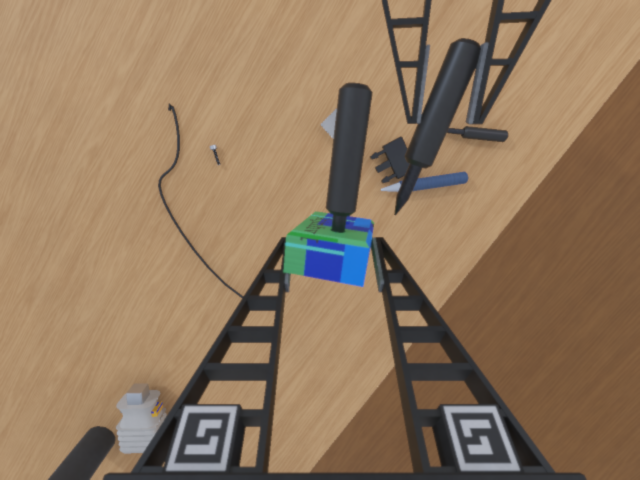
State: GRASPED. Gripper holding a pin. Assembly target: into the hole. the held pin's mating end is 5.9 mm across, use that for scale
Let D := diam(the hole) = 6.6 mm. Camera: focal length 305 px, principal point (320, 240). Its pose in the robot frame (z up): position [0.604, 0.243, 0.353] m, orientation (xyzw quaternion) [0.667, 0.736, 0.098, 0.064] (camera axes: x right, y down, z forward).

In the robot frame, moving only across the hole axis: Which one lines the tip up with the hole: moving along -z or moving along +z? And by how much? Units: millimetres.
-z, 0.8 mm

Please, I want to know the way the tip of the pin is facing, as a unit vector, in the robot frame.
[0.97, -0.20, -0.14]

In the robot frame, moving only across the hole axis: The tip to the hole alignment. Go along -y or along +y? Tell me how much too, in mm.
-y, 23.9 mm

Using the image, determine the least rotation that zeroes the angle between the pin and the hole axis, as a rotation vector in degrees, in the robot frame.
[1, -4, 12]

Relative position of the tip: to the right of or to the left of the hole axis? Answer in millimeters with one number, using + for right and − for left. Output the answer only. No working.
23.5

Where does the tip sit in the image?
(395, 215)

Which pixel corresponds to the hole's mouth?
(343, 222)

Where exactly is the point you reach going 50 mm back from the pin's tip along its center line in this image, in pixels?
(442, 104)

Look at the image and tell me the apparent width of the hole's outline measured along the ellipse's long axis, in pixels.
14 px

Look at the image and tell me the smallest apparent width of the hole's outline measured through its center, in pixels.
3 px

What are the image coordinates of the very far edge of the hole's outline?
(343, 221)

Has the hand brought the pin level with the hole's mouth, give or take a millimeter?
no

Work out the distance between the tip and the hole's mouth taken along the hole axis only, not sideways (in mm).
6.2 mm

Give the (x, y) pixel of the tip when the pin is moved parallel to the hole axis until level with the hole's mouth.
(392, 227)
